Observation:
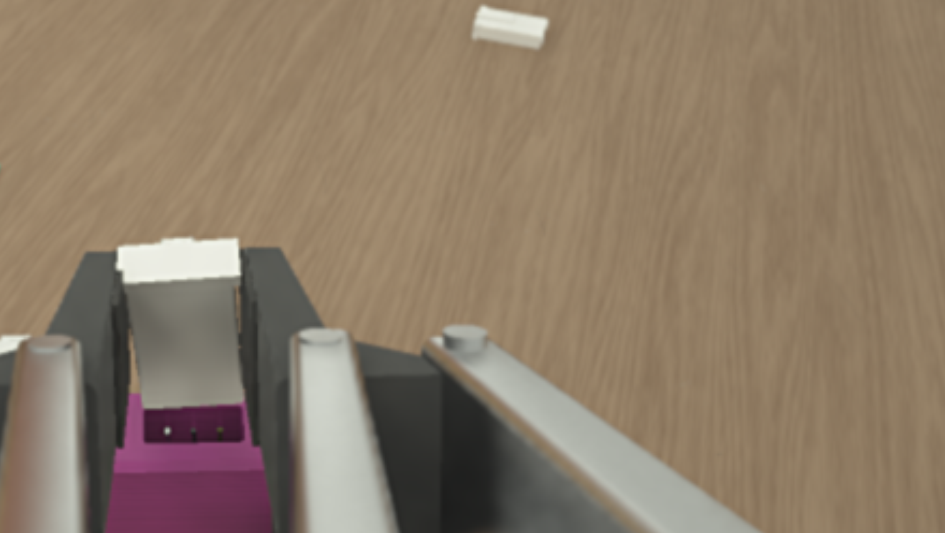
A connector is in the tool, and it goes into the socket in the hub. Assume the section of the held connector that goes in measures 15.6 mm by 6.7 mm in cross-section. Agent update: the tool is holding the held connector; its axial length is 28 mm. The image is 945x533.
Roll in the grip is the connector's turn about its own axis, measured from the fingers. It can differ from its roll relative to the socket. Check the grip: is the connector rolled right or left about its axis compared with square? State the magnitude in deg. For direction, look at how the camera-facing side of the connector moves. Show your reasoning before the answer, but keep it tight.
Across its tip, its midline runs from (142, 392) to (242, 386)
Square in the fingers, that would run from (142, 392) to (242, 386)
So it's rolled about 0°
=> 0°
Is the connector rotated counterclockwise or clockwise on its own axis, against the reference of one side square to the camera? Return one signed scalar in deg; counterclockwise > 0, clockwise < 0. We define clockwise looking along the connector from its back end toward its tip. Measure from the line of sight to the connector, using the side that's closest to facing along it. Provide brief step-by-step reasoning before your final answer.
Across its tip, its midline runs from (142, 392) to (242, 386)
Square to the camera, that would run from (142, 395) to (242, 384)
So it's rolled about 4° clockwise
=> -4
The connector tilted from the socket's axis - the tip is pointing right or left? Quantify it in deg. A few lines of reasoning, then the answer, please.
Tip at (192, 389)
20 mm back along its center line: (182, 302)
If it were straight, that would be at (190, 301)
The difference has a component of 8.1 px left
At about 6.89 px/mm, that's 8.1 / 6.89 = 1.2 mm
Its back end leans asin(1.2 / 20) = 3° that way, so its tip points right
=> 3° right
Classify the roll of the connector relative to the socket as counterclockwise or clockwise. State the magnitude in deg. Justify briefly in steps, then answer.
Across its tip, its midline runs from (142, 392) to (242, 386)
Matched to the socket, that would run from (142, 392) to (242, 386)
So it's rolled about 0°
=> 0°
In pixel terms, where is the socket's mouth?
(193, 424)
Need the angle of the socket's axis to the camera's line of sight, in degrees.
37
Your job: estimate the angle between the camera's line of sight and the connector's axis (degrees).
39
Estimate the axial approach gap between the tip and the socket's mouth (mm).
9.0
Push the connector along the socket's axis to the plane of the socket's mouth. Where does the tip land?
(193, 425)
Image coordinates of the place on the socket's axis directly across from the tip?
(192, 388)
